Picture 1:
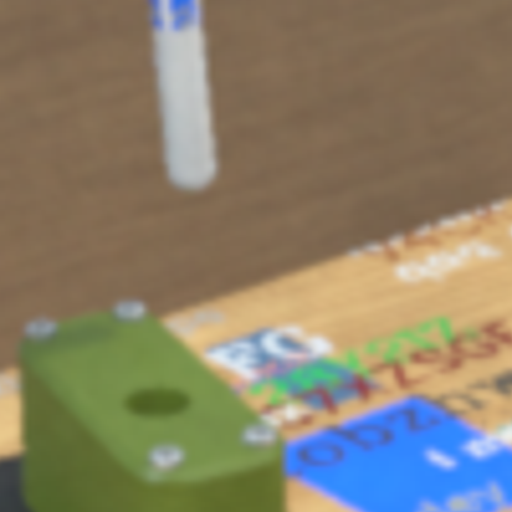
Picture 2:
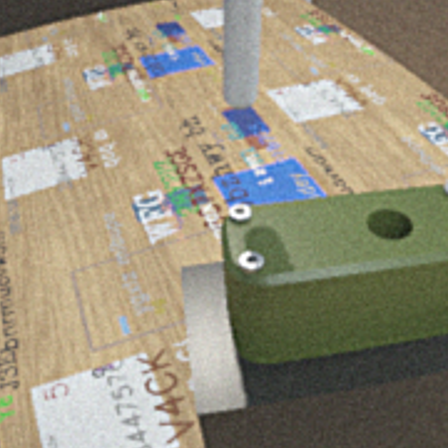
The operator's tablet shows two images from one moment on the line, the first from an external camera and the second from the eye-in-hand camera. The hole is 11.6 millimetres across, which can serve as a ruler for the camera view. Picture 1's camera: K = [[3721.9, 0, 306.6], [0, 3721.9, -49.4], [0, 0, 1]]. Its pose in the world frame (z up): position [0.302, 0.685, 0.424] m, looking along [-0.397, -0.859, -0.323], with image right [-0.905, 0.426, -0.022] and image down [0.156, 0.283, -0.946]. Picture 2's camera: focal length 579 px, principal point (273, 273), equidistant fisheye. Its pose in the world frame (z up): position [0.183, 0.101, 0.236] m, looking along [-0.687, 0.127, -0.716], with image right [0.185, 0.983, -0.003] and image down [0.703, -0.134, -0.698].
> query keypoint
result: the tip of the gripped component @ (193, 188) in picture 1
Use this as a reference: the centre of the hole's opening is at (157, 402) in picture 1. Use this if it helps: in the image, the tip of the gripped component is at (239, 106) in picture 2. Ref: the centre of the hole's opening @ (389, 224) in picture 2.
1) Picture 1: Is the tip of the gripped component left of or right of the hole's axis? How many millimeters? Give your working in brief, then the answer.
Tip at (193, 188), hole at (157, 402)
Gap along the axis ≈ 23.4 mm
Pushed straight in, it lands at (197, 307)
Its miss has a component of 43.4 px right
Scale that way ≈ 5.68 px/mm
Offset = 43.4 / 5.68 = 7.6 mm
So: right, 7.6 mm
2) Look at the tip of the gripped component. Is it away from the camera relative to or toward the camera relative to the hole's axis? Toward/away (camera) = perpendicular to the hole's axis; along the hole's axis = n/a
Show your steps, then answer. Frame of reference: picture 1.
Picture 1: tip at (193, 188), hole at (157, 402)
Picture 2: tip at (239, 106), hole at (389, 224)
Let g be the gap along the axis, d the offset away from picture 1's camera, and s the offset to the right in picture 1
s ≈ 7.6 mm
In picture 1 it looks 37.8 mm out along the axis: 0.9 g + 0.43 d = 37.8
In picture 2 it looks -38.8 mm across the axis (right is positive): -1.0 d - 0.05 s = -38.8
Solving: g = 23.6 mm, d = 38.4 mm
So: away
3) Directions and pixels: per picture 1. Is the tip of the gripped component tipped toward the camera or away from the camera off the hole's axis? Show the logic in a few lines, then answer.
If it were straight, the gripped component would be seen about 68° from end-on
It's seen about 63° from end-on
Its top leans 68 - 63 = 5° toward the camera, so its tip points away from the camera
So: away
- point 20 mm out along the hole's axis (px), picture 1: (153, 295)
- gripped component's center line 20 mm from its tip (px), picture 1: (183, 87)
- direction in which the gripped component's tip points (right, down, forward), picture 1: [0.08, 0.92, 0.39]
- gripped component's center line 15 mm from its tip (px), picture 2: (241, 51)
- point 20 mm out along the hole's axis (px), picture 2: (401, 156)
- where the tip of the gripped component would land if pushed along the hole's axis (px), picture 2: (243, 185)
